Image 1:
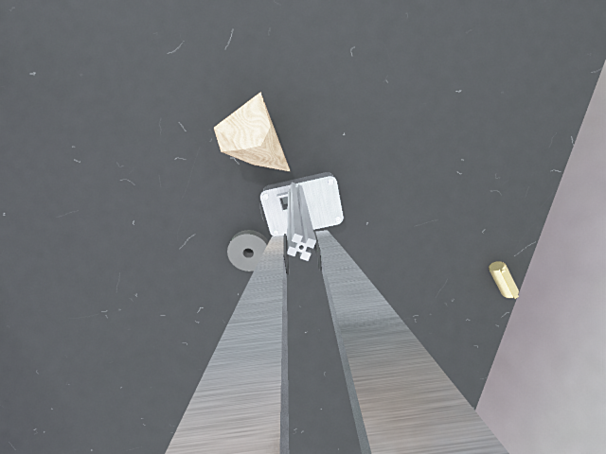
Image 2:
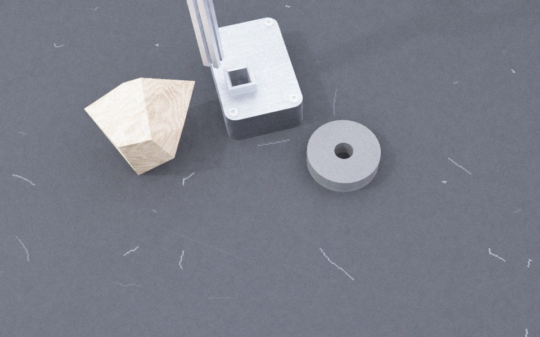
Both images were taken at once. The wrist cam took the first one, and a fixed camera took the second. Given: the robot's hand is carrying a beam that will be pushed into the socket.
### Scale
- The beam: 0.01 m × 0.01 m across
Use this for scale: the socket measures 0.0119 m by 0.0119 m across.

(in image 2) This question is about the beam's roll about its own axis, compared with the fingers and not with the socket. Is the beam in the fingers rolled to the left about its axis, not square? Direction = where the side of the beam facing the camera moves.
Yes

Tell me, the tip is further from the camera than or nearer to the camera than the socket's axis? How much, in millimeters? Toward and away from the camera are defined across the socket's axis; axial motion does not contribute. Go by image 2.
Further, 8.8 mm

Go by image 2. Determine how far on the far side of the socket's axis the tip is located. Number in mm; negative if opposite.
8.8

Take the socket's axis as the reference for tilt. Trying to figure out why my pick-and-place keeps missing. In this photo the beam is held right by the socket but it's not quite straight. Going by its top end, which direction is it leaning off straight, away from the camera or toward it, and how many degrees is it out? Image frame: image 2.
Away from the camera, 2°

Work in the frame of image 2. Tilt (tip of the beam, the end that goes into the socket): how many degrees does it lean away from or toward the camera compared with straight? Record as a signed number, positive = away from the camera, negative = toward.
-2°

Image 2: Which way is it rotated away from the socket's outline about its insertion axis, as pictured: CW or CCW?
CW

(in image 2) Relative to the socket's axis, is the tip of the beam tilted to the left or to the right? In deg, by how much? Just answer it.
Right, 3°
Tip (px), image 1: [295, 189]
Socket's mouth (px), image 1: [287, 203]
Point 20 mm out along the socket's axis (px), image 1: [287, 209]
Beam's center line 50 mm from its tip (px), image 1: [296, 201]
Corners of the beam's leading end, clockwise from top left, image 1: [291, 181], [302, 185], [298, 196], [287, 192]
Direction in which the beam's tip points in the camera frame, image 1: [-0.05, -0.31, 0.95]
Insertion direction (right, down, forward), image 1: [-0.02, -0.36, 0.93]
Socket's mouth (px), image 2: [239, 76]
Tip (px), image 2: [214, 61]
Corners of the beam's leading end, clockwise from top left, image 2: [209, 53], [224, 56], [218, 68], [203, 65]
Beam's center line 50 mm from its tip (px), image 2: [200, 2]
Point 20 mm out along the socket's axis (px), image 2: [237, 55]
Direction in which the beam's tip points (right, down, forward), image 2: [0.08, 0.51, 0.86]
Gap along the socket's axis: 6.9 mm
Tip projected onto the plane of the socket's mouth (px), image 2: [215, 68]
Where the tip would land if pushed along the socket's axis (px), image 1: [295, 187]
